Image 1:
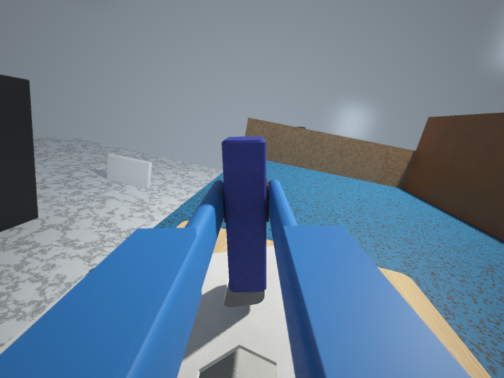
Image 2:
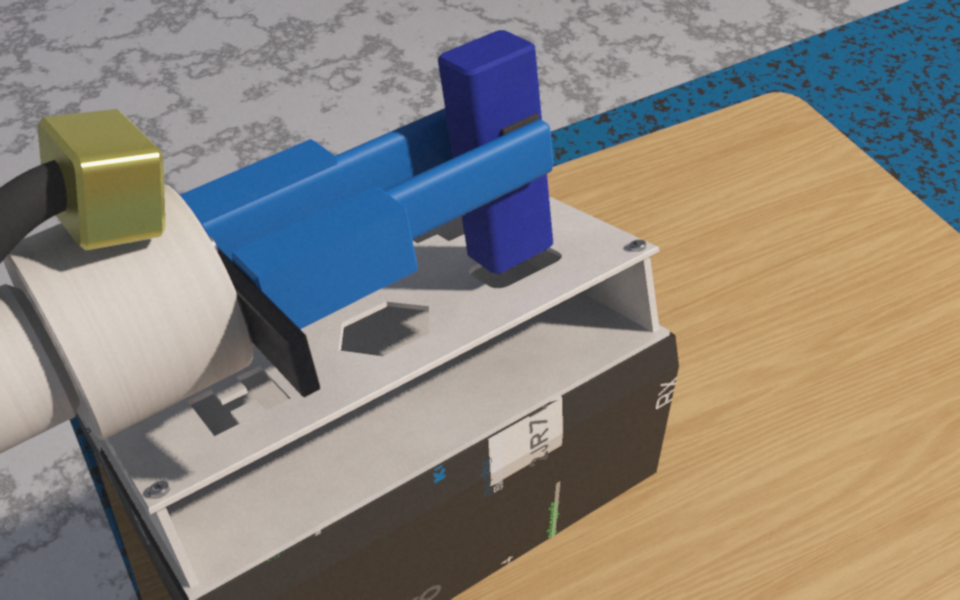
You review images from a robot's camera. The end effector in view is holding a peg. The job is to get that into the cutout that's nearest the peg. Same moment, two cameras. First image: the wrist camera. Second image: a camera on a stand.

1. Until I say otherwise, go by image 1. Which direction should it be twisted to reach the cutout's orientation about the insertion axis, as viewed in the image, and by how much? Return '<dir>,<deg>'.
clockwise,2
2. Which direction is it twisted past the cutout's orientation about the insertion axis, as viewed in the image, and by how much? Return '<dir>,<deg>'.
counterclockwise,2
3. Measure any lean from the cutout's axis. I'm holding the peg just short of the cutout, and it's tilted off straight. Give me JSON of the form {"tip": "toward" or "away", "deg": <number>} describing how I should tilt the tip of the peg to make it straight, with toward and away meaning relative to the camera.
{"tip": "toward", "deg": 2}
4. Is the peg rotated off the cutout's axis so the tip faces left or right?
Left
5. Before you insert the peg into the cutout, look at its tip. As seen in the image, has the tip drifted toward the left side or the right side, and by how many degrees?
The left side, 8 degrees
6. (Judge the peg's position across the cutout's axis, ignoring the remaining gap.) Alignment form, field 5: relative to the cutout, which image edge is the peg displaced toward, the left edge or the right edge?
Right edge
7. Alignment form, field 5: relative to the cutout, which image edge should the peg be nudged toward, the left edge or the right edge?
Left edge
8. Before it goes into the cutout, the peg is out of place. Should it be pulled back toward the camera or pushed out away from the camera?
Pushed out
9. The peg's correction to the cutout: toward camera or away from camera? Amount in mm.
Away from camera, 3.5 mm.
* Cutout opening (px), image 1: [245, 285]
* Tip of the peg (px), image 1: [248, 276]
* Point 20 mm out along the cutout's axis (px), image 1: [239, 257]
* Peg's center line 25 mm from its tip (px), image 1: [247, 239]
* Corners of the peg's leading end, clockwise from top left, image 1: [234, 263], [262, 262], [264, 292], [231, 292]
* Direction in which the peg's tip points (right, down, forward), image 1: [0.02, 0.96, 0.26]
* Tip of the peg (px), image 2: [510, 250]
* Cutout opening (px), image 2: [515, 263]
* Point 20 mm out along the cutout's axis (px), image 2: [506, 217]
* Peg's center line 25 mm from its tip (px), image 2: [503, 194]
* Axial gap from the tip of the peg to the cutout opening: 8.4 mm
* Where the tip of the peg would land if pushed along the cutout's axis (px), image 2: [514, 269]
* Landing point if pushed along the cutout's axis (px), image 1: [250, 288]
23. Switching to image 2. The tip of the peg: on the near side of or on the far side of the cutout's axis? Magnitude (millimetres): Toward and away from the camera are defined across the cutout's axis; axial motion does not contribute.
4.5 mm to the near side
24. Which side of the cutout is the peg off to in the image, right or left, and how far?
Left, 0.7 mm
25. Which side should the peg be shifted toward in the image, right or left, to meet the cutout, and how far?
Right, 0.7 mm
